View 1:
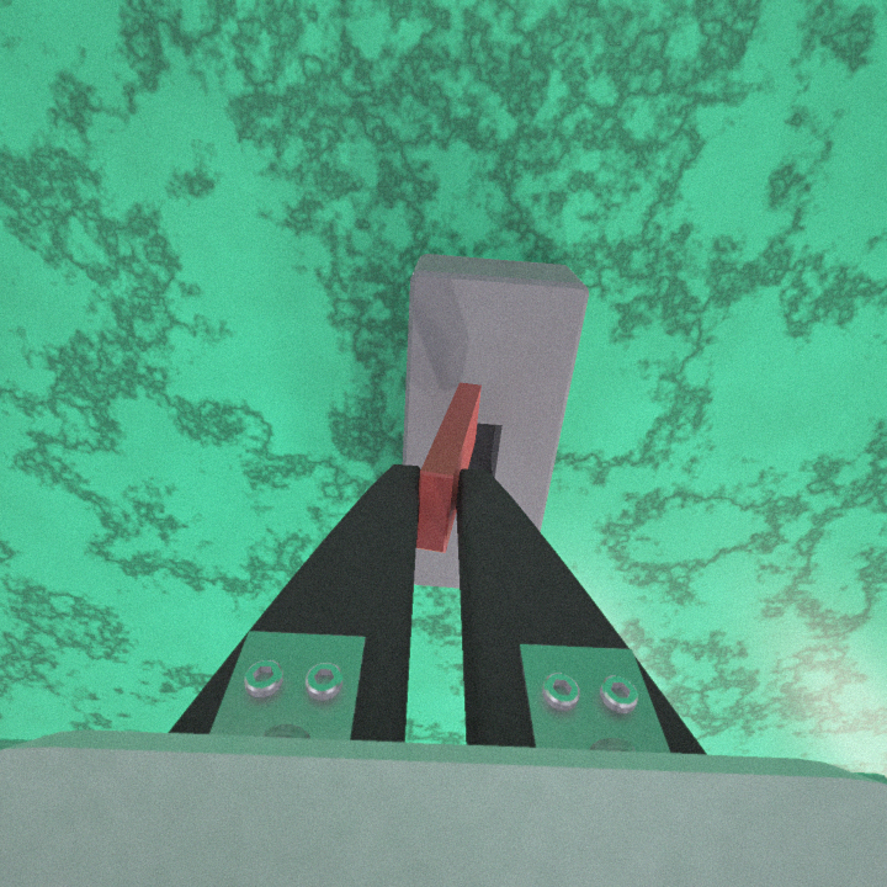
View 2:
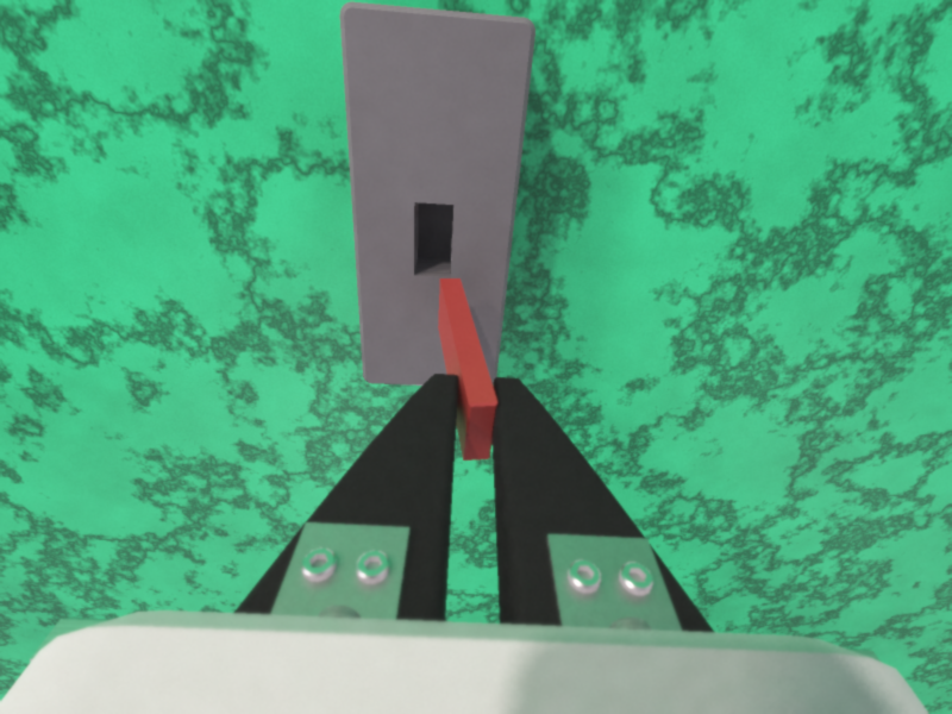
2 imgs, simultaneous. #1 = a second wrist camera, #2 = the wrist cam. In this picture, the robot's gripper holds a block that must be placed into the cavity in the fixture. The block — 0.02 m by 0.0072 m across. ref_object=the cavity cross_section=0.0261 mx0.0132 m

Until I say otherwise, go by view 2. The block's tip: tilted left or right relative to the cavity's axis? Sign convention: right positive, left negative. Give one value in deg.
-8
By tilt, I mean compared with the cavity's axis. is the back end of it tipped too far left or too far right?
right
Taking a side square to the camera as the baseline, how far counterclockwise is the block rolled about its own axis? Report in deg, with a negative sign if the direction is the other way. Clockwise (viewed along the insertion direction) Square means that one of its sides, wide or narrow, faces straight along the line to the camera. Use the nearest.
-14
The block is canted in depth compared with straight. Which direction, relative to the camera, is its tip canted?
Toward the camera
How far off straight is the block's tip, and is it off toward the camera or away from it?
4°, toward the camera
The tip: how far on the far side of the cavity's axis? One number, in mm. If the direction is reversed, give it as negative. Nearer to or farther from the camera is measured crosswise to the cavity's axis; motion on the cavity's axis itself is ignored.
20
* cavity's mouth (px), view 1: (479, 455)
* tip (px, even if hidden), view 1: (467, 412)
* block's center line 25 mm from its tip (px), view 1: (457, 441)
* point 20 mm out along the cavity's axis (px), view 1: (481, 486)
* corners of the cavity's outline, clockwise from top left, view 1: (464, 422), (502, 425), (493, 487), (458, 484)
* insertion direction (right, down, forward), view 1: [0.04, -0.48, 0.88]
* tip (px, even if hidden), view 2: (448, 302)
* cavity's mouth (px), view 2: (433, 241)
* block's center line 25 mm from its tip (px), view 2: (458, 341)
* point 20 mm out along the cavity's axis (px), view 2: (430, 261)
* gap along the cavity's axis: 7 mm
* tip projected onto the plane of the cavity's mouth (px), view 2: (448, 295)
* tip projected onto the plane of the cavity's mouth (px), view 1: (467, 403)
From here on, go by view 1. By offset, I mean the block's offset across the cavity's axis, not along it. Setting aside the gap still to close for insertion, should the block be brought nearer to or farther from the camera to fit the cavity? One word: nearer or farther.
farther
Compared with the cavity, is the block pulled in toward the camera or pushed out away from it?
Pulled in
